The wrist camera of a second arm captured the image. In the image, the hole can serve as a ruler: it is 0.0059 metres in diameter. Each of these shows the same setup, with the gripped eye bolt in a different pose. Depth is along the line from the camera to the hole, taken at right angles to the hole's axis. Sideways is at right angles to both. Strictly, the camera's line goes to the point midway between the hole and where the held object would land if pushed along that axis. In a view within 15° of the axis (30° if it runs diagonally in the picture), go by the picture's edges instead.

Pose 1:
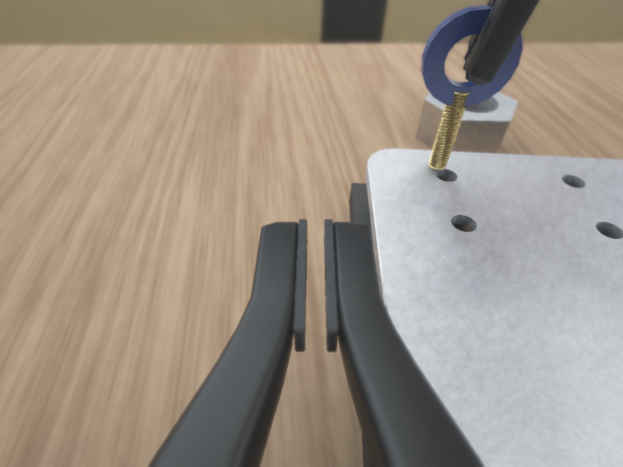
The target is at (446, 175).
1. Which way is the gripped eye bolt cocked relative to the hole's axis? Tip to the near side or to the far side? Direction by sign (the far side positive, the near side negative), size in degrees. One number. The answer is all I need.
0.0
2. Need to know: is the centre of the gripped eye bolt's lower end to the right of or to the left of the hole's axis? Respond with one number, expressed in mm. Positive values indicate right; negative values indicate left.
-3.1
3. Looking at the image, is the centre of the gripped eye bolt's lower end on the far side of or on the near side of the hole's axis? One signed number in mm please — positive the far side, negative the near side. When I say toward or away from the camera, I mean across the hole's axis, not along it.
+3.5
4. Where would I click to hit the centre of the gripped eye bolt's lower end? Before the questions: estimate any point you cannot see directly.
(437, 165)
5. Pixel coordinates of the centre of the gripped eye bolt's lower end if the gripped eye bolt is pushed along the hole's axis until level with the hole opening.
(436, 165)

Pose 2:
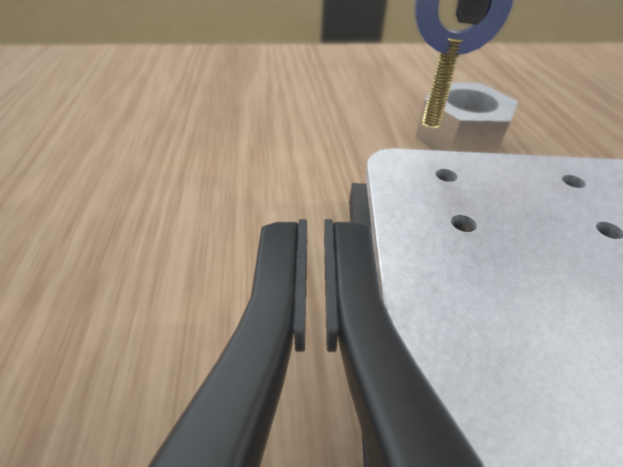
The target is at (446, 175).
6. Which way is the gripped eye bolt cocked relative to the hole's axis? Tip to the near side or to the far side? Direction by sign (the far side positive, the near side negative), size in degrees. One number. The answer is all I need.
-7.0
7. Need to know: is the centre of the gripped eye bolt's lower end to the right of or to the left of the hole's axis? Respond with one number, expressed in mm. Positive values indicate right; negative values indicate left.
-7.7
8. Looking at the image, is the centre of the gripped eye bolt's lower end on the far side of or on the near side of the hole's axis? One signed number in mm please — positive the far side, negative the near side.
+8.1
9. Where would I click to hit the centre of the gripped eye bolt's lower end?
(430, 124)
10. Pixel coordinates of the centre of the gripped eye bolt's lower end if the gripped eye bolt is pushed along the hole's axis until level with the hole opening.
(423, 153)

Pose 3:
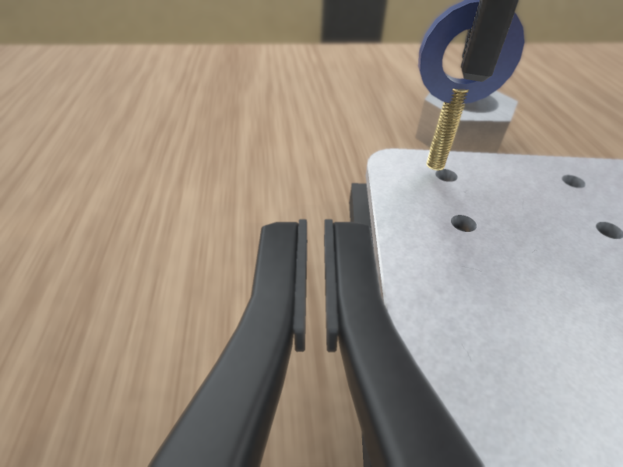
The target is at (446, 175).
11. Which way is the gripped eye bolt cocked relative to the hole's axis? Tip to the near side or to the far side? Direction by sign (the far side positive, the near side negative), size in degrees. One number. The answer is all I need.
0.0
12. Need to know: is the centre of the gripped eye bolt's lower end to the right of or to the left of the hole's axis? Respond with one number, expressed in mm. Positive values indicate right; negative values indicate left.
-3.5
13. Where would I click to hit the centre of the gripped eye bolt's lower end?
(435, 165)
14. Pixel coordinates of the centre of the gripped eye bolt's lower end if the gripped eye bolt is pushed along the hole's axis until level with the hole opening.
(432, 172)

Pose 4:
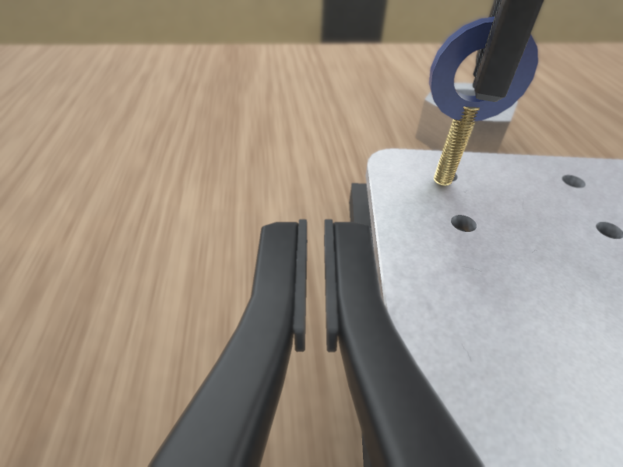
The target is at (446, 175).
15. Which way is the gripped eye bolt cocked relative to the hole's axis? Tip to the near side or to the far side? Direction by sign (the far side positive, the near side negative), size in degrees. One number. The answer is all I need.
+0.9
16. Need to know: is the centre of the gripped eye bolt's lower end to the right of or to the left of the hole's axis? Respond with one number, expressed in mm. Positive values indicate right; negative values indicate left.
-0.5
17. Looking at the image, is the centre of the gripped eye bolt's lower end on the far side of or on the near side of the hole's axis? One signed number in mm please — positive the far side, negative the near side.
-3.0
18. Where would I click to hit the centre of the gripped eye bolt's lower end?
(442, 180)
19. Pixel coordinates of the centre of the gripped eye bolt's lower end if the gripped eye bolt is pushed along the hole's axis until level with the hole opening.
(442, 180)

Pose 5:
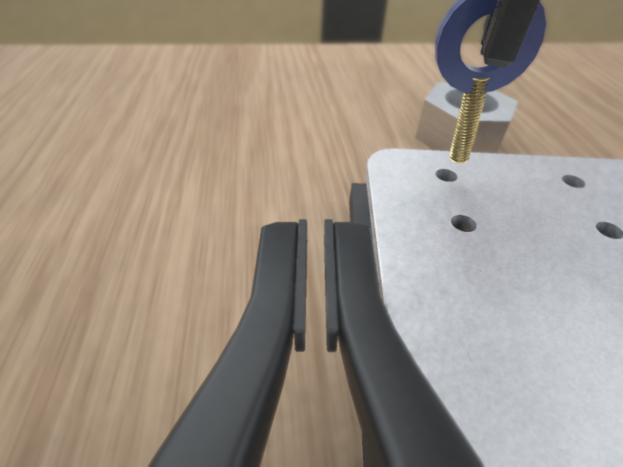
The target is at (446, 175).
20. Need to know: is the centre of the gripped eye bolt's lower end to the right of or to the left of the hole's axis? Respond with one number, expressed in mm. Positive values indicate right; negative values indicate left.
+1.6
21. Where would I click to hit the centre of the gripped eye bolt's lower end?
(458, 158)
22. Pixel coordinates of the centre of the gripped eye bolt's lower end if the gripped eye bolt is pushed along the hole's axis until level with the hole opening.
(452, 176)

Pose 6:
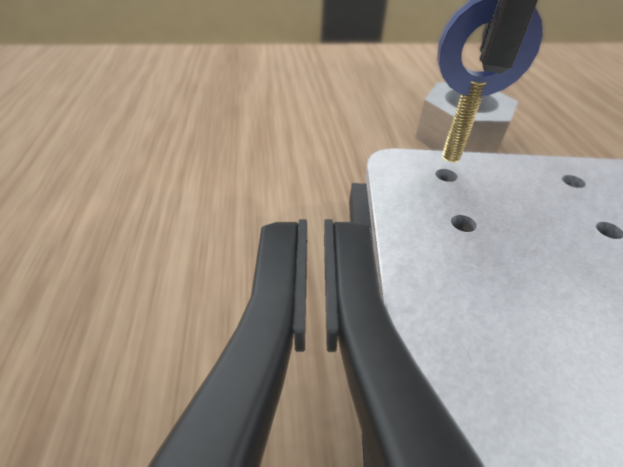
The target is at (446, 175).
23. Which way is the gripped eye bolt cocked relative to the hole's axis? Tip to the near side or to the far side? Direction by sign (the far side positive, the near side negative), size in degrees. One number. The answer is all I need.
0.0
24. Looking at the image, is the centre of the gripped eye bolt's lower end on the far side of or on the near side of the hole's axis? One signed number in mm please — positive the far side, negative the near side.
+4.1
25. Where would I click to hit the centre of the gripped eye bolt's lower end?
(450, 157)
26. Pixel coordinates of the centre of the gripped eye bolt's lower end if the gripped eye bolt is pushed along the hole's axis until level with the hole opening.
(447, 167)

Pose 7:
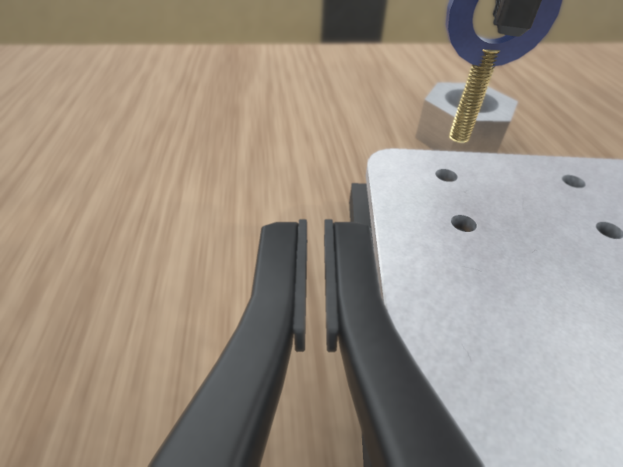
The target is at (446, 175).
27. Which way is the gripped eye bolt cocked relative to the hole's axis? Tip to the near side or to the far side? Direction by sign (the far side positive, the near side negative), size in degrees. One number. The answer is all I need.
0.0
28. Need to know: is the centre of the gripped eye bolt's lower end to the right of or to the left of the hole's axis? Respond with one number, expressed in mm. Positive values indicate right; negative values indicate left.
0.0
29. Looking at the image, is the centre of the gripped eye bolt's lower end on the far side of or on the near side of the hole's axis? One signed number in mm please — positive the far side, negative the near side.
0.0
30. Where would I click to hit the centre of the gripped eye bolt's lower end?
(458, 137)
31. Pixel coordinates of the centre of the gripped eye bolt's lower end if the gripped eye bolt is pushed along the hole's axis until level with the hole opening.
(446, 175)
